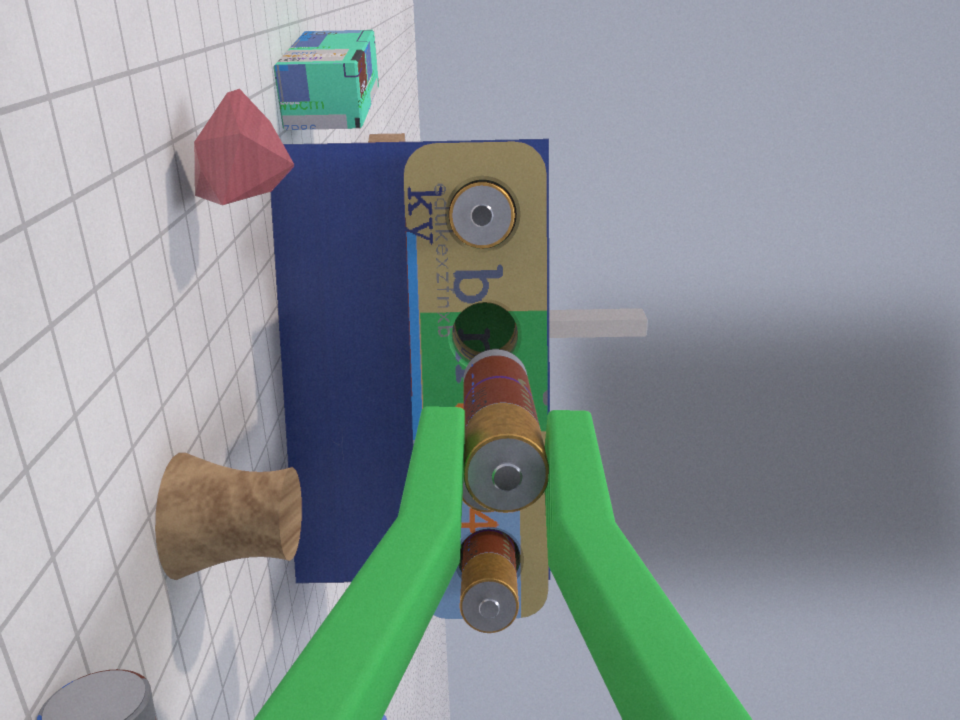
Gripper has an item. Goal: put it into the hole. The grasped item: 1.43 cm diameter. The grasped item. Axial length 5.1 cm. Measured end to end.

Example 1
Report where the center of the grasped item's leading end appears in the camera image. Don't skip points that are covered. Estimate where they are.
(495, 379)
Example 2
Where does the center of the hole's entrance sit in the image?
(484, 335)
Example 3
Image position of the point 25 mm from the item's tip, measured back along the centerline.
(500, 420)
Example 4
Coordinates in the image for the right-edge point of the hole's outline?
(518, 335)
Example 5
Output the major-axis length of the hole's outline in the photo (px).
67
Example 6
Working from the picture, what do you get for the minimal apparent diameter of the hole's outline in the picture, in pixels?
65
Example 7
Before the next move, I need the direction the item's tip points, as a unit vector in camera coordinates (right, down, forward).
[-0.02, -0.29, 0.96]
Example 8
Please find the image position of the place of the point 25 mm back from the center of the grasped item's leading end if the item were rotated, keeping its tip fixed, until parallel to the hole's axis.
(496, 406)
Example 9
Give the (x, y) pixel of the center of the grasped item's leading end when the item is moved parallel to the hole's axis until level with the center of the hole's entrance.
(494, 355)
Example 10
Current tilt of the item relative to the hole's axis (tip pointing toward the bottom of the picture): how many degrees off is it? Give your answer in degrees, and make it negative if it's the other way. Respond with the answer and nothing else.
-6
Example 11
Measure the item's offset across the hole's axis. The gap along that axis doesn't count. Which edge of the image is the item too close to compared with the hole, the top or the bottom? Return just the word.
bottom
